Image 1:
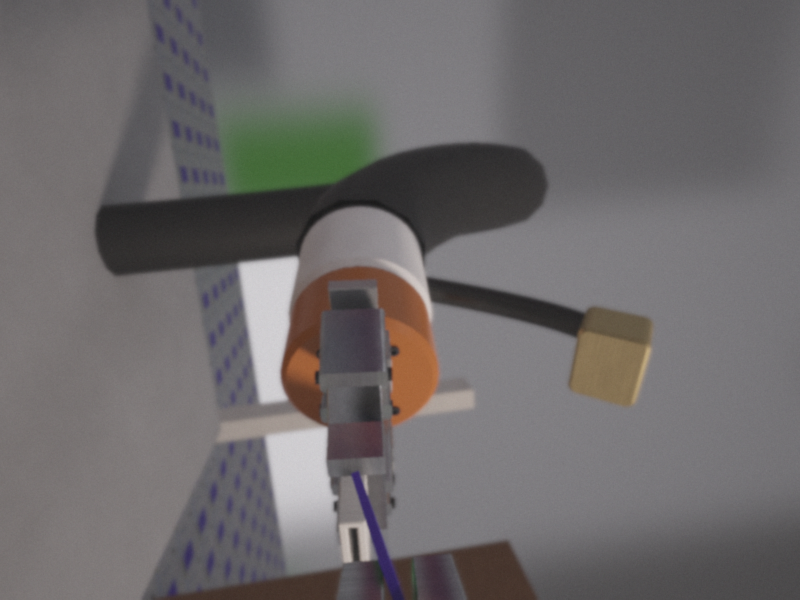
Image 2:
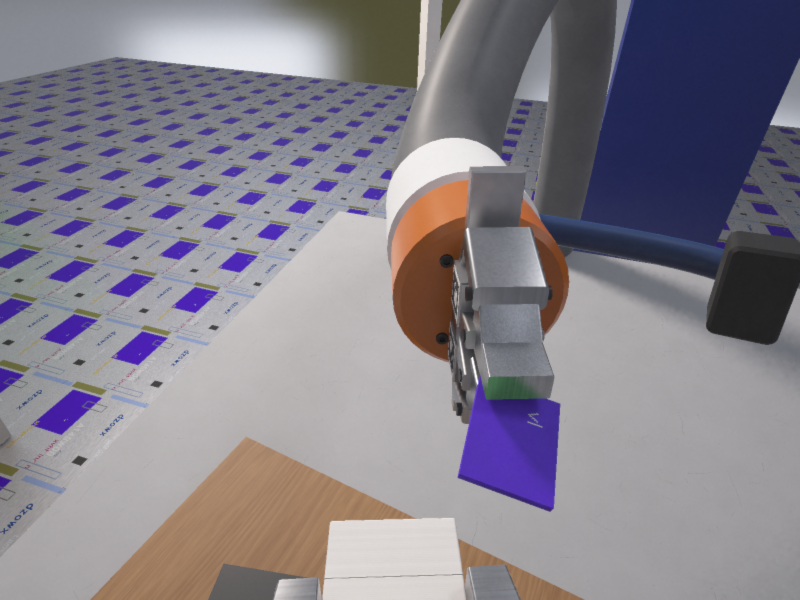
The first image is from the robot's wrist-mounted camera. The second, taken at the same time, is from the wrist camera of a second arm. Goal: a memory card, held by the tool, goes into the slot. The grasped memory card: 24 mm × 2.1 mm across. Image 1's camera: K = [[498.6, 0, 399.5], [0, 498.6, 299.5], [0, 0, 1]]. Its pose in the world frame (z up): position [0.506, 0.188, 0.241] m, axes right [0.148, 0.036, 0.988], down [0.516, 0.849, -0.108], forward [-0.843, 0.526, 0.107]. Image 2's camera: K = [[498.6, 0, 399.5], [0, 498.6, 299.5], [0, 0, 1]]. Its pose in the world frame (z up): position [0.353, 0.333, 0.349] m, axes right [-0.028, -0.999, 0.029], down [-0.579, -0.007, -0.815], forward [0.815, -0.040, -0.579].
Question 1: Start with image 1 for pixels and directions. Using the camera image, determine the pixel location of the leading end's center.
(368, 509)

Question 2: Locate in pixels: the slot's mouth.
(354, 554)

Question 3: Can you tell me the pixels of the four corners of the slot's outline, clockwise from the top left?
(347, 529), (357, 528), (361, 576), (352, 577)

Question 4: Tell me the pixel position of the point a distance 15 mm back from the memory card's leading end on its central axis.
(381, 549)

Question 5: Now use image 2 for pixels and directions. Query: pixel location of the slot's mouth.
(392, 528)

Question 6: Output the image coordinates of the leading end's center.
(504, 493)

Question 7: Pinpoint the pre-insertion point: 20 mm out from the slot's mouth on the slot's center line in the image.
(391, 462)

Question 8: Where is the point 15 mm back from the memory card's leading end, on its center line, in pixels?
(512, 441)

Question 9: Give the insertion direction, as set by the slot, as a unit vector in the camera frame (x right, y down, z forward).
[0.03, 0.51, -0.86]

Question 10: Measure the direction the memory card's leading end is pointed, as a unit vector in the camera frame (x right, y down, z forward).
[-0.28, 0.66, -0.70]

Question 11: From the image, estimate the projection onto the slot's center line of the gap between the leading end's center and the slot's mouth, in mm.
5.0

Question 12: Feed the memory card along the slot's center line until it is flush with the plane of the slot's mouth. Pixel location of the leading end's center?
(509, 511)

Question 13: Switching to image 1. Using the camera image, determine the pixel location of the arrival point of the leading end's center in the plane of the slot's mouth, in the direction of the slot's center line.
(368, 492)

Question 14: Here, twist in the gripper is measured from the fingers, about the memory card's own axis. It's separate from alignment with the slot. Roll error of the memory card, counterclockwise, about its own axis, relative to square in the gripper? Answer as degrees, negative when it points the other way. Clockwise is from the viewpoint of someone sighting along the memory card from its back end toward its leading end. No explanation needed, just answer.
14

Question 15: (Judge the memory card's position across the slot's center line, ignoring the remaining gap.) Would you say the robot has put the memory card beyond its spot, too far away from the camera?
No

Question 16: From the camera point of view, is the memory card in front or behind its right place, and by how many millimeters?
In front, 27.8 mm

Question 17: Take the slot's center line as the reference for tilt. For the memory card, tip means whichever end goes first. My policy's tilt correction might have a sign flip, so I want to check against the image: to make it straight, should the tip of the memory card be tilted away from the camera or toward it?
The tip should be tilted toward the camera.

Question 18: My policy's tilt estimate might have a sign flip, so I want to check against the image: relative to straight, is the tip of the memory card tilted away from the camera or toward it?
The tip is tilted away from the camera.

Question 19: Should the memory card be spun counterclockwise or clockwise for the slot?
Clockwise

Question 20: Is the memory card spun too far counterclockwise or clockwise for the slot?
Counterclockwise

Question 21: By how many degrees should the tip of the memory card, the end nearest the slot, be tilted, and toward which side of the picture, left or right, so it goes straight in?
11° to the right

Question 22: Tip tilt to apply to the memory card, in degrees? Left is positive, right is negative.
-11°
